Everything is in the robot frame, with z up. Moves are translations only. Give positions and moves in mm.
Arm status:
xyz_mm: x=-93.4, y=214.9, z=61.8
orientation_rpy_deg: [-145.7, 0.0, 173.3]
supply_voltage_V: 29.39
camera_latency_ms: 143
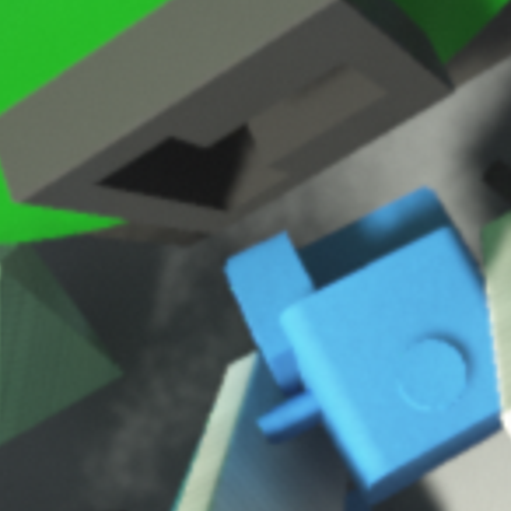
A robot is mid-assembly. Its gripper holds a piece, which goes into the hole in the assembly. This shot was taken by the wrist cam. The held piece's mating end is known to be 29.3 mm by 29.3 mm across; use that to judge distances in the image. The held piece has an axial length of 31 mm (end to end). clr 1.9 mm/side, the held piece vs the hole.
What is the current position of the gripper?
x=-93.4, y=214.9, z=61.8
